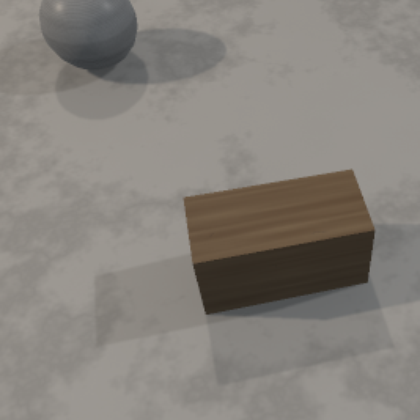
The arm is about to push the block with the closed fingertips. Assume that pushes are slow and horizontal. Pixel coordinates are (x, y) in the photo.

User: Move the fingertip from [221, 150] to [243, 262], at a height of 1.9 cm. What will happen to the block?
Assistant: It slides, and turns counterclockwise by about 55° (seen from above).
